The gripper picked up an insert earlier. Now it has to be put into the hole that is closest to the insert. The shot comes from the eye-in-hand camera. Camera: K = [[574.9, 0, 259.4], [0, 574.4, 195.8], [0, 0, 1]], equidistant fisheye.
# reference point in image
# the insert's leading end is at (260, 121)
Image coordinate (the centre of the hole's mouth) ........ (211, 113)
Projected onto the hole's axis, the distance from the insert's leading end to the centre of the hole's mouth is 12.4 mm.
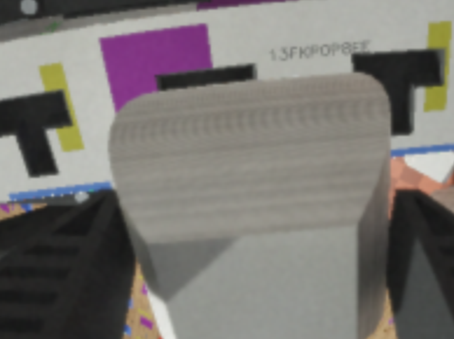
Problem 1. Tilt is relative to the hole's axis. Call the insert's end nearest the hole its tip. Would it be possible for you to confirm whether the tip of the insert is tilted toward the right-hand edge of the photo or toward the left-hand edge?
It is tilted toward the right-hand edge.
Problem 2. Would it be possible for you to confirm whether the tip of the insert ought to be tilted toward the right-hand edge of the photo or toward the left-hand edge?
It ought to be tilted toward the left-hand edge.
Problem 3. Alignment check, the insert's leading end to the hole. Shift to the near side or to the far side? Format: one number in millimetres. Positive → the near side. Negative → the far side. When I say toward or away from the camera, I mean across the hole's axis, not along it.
-3.3
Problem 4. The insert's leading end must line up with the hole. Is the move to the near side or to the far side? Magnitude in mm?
far side, 3.3 mm
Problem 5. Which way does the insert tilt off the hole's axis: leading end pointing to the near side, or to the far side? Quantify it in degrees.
far side, 1°
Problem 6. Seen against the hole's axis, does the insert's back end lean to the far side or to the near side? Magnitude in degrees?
near side, 1°
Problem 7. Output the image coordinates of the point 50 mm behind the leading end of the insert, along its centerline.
(260, 259)
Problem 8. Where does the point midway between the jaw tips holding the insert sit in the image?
(259, 228)
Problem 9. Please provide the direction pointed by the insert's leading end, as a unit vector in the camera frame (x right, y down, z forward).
[0.00, -0.56, 0.83]
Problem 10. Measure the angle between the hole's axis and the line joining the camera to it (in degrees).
27°
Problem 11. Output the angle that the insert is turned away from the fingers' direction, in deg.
0°
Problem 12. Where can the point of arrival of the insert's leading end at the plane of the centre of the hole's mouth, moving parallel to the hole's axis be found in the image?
(256, 98)
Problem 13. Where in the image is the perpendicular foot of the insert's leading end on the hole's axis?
(211, 137)
